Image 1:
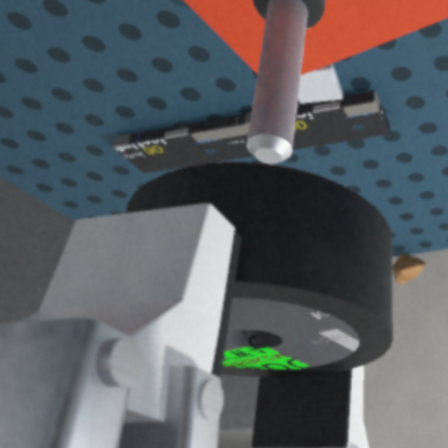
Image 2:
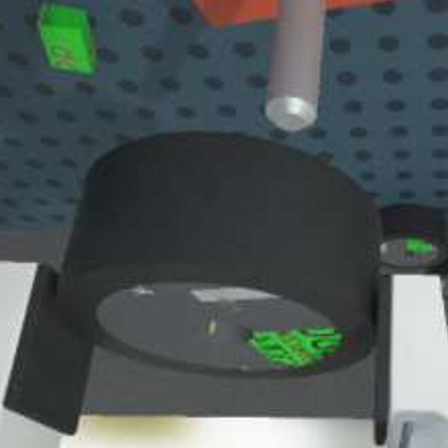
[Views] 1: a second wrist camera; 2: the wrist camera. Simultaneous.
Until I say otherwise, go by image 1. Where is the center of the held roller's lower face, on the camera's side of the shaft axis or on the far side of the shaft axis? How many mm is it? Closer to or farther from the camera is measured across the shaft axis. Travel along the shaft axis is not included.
camera's side, 7.8 mm
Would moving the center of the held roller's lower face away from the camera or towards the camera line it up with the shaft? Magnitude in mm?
away, 7.8 mm
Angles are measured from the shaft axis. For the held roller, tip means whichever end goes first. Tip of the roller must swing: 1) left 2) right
2
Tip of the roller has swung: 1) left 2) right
1
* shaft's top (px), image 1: [268, 156]
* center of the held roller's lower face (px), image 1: [264, 236]
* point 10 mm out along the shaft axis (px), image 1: [263, 195]
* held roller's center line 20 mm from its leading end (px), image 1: [254, 335]
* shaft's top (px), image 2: [290, 121]
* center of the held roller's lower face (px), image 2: [238, 217]
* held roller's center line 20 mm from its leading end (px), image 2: [222, 328]
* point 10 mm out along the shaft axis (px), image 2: [285, 167]
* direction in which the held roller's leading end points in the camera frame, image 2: [0.03, -0.91, 0.42]
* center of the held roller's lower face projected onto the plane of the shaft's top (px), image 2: [252, 104]
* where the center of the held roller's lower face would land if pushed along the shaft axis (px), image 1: [277, 135]
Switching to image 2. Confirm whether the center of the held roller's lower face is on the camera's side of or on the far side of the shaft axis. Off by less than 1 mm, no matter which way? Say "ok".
camera's side
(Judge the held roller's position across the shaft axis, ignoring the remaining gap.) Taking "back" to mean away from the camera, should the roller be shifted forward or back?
back
